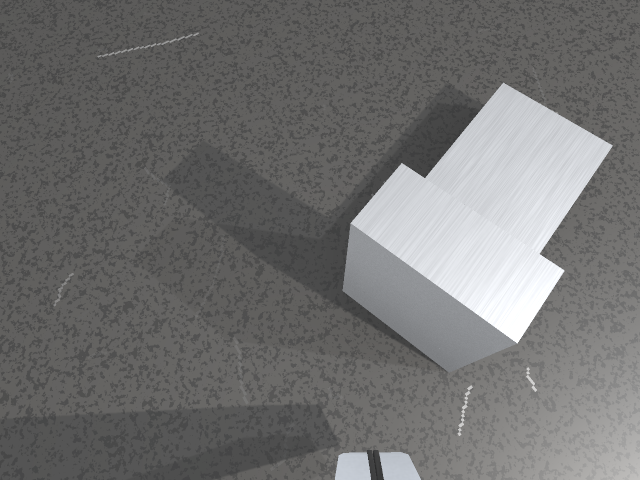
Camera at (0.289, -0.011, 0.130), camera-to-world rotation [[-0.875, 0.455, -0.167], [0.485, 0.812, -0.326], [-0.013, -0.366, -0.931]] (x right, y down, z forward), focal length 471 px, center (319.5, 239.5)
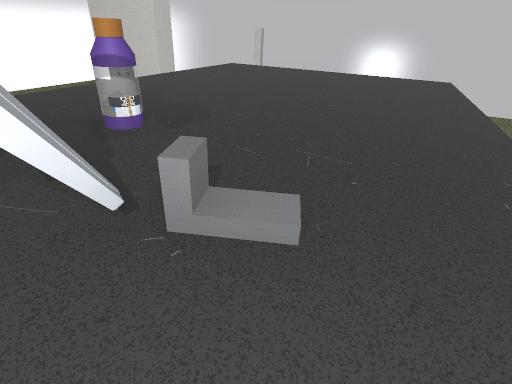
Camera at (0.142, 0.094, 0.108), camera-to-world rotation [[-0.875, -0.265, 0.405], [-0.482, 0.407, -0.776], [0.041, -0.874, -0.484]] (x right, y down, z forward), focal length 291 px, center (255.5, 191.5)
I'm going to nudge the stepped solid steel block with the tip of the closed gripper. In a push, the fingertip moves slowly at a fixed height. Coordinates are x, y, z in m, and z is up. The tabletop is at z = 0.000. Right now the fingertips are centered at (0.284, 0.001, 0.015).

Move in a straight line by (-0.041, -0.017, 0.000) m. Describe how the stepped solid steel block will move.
It slides, and turns counterclockwise by about 15° (seen from above).

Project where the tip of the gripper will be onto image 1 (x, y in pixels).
(477, 309)
